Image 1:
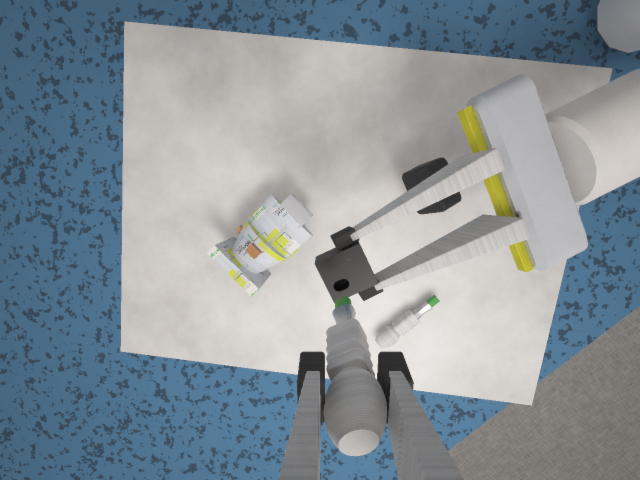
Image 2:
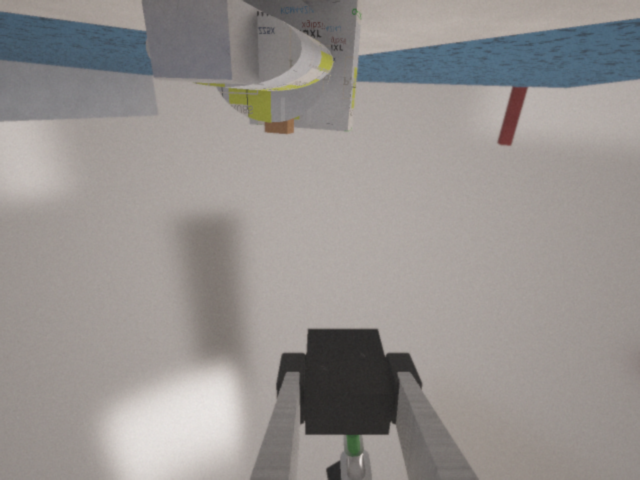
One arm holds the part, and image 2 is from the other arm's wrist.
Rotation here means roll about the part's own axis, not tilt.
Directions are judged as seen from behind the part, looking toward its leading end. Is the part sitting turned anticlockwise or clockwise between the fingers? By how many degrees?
Anticlockwise, 26°

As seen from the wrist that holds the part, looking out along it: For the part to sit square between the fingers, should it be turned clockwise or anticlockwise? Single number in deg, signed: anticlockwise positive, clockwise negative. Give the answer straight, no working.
-26

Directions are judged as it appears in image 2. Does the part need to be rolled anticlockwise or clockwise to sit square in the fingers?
Anticlockwise

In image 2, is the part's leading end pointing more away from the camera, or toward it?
Toward

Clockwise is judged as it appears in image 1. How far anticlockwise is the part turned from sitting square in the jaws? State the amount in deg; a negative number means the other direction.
26
